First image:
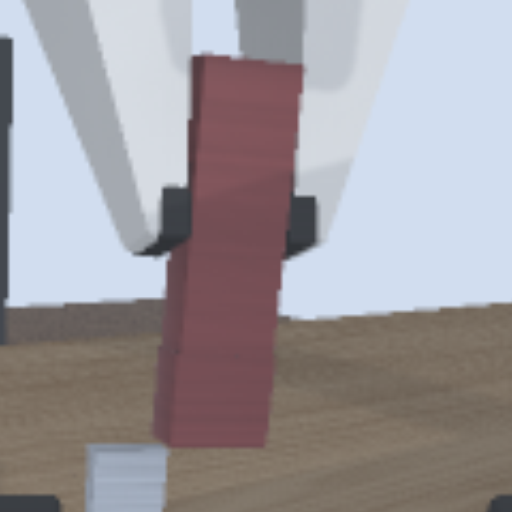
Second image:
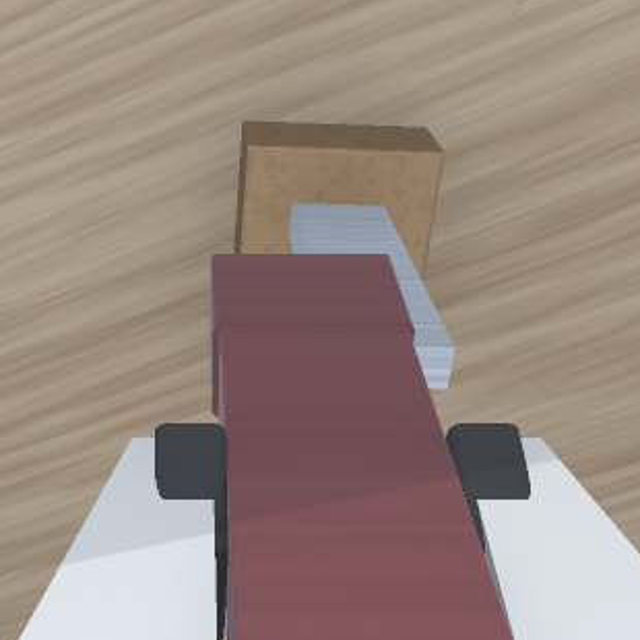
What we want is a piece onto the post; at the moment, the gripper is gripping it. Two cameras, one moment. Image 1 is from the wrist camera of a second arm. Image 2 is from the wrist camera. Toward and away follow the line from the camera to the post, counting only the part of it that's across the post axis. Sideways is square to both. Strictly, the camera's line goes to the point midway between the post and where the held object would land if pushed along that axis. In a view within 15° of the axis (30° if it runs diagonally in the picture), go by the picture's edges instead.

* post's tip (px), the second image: [391, 366]

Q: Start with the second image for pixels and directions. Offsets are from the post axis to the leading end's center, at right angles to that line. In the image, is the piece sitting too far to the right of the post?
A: No

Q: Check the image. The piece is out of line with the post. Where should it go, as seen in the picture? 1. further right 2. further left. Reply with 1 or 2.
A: 1

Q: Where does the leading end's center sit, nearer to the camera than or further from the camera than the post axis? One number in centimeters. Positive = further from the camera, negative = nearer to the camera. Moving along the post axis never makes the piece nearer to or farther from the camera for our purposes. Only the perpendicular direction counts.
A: -1.64
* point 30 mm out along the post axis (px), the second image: [434, 480]

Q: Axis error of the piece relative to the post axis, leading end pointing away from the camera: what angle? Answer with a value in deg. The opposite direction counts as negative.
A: -3
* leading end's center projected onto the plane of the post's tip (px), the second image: [294, 284]
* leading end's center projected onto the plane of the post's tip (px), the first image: [206, 461]
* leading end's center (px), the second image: [297, 297]
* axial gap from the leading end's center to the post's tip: 0.44 cm
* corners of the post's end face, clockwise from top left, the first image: [88, 444], [159, 443], [168, 450], [95, 451]
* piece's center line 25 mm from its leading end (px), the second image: [315, 396]
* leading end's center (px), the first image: [208, 441]
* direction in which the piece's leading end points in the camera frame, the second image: [0.00, -0.61, 0.80]
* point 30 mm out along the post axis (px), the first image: [137, 311]
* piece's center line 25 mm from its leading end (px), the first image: [219, 324]

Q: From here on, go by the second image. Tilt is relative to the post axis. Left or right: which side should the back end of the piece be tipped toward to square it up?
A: Right

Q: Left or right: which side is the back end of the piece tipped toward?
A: Left

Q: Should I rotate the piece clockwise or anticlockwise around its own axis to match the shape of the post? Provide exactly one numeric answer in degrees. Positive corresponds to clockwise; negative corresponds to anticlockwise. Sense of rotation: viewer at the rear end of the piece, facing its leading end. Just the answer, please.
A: +2

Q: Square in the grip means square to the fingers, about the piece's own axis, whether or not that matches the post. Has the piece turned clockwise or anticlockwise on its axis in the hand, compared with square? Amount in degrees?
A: 0 degrees
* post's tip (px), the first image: [128, 447]

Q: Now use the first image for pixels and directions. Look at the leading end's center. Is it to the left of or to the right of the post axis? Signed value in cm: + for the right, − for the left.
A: +1.76

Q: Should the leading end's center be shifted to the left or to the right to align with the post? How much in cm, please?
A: 1.76 cm left
